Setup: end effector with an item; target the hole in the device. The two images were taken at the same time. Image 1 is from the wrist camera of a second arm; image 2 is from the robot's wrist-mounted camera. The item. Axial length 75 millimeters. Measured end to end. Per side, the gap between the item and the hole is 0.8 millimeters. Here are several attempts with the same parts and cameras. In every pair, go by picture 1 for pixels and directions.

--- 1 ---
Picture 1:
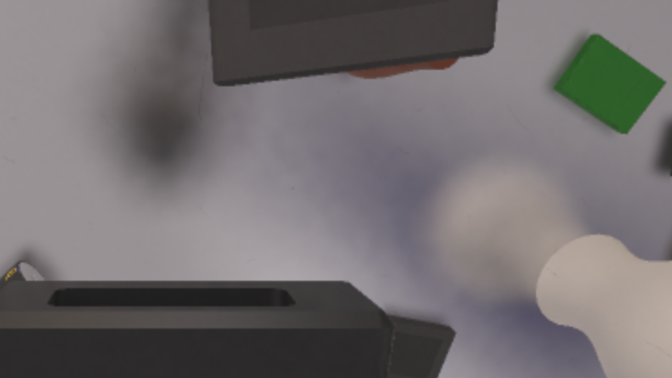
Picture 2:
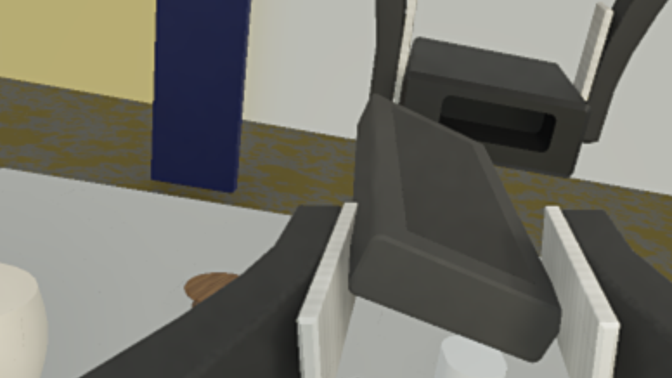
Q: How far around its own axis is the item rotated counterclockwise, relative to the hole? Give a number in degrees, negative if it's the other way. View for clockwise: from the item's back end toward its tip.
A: -17

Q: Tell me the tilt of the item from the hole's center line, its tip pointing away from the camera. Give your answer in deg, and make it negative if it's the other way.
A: +2

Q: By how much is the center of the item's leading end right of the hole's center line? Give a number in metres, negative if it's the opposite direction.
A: +0.0197

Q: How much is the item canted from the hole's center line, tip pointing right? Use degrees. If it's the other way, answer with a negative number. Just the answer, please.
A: +6

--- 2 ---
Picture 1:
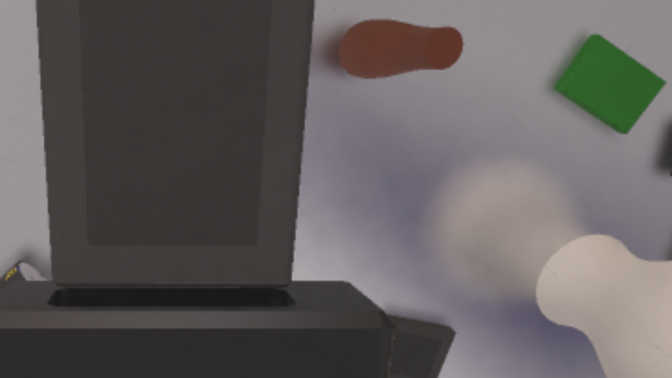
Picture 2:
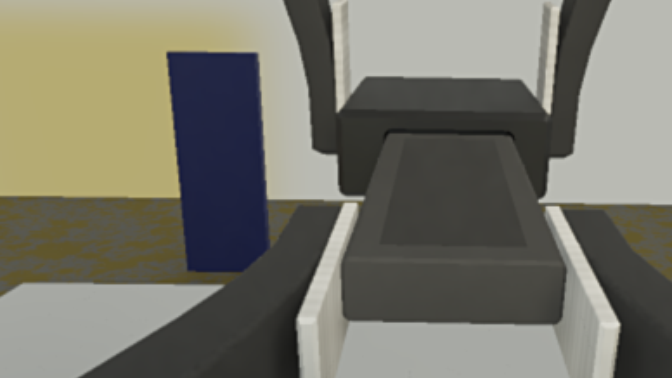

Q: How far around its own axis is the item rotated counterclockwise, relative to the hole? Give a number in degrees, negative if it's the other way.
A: 0

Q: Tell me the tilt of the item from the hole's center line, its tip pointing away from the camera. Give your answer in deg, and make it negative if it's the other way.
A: 0

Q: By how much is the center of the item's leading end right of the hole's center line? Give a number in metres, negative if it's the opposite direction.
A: 0.0000

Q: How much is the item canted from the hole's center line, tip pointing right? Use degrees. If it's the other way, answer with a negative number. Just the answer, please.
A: 0

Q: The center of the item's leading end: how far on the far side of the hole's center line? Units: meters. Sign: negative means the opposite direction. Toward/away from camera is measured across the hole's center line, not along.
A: -0.0001

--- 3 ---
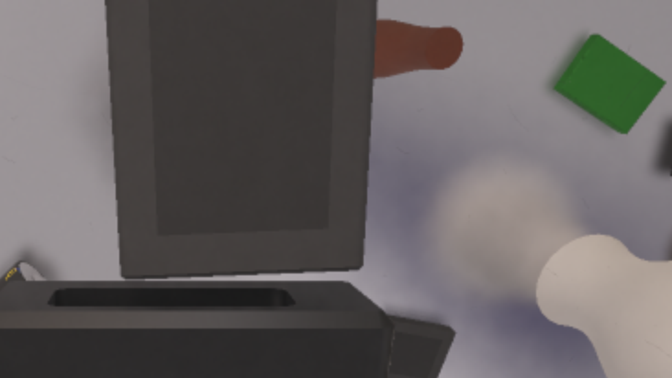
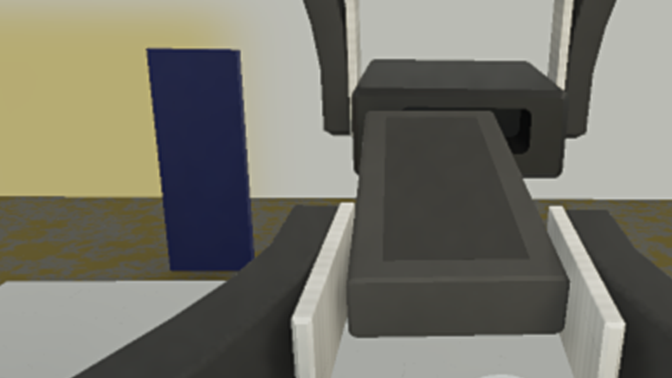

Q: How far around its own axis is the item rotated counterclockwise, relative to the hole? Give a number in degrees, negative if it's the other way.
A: 0

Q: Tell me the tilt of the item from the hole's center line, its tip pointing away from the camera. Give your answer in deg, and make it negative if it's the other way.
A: -6

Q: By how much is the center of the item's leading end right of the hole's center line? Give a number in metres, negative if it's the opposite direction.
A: +0.0085

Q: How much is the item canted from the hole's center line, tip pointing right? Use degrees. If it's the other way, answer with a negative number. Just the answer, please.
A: +3

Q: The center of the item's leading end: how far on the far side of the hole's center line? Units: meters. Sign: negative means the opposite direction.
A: -0.0002

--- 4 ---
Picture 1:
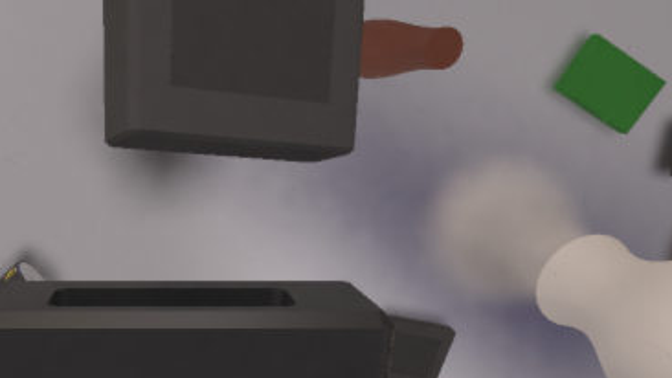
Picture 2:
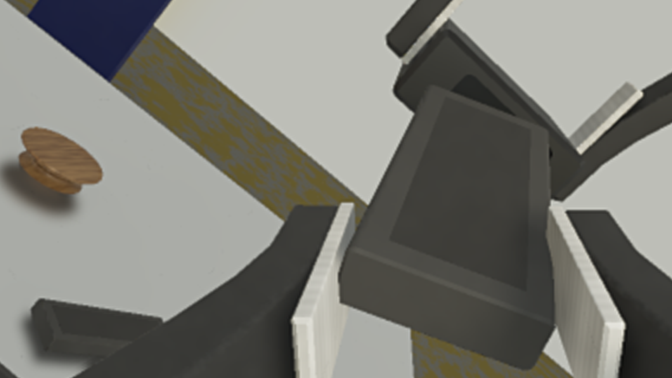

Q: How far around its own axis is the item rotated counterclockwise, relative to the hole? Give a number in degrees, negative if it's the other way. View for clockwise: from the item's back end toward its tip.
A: +23

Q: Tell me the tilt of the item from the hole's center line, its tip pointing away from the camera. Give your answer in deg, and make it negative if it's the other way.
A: -11

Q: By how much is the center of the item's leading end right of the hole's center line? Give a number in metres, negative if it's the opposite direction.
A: +0.0071

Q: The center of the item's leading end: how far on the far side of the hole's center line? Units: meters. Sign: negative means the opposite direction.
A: +0.0004

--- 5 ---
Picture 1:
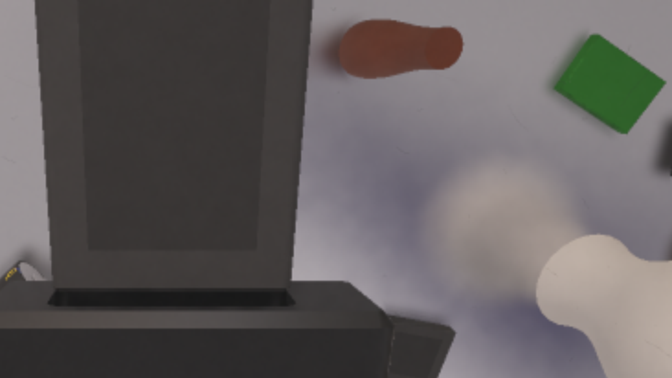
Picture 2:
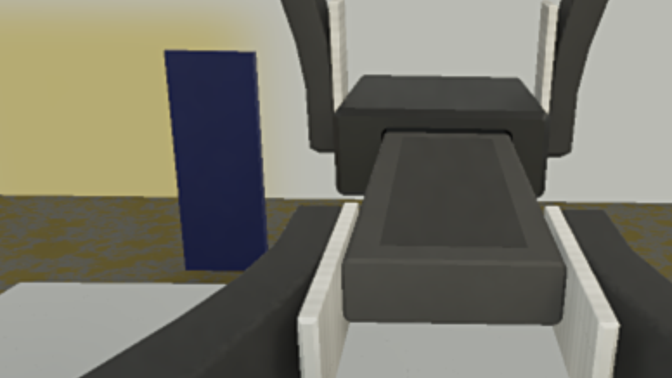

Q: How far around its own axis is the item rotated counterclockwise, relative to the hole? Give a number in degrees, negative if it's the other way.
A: 0

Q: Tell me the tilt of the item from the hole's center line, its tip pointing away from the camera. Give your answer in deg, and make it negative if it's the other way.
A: 0

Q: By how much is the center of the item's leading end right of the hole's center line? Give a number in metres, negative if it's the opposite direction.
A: 0.0000

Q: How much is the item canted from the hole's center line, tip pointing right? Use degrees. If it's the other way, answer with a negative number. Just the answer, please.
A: 0

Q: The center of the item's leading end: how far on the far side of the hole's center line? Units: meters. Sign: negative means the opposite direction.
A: 0.0000

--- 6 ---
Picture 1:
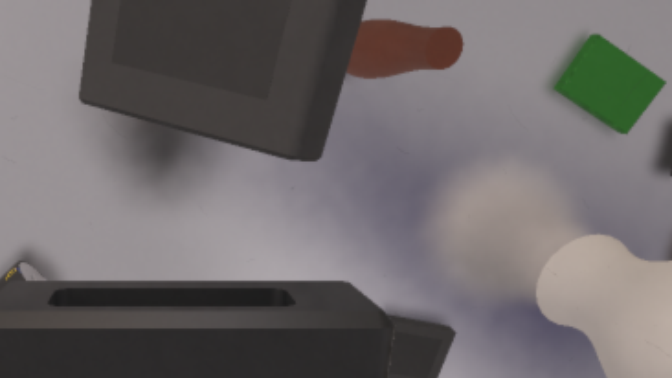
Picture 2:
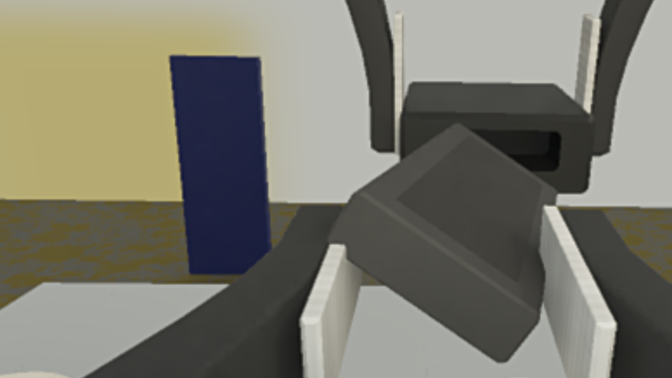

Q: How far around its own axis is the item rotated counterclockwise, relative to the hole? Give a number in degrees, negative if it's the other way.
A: -31

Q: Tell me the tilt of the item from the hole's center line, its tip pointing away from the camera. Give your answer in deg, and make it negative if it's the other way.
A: +4

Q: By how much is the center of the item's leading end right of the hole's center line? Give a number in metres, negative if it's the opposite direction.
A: +0.0028

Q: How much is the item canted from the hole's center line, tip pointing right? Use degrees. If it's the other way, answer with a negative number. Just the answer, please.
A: -12

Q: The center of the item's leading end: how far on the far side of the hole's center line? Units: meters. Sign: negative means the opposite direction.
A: +0.0007
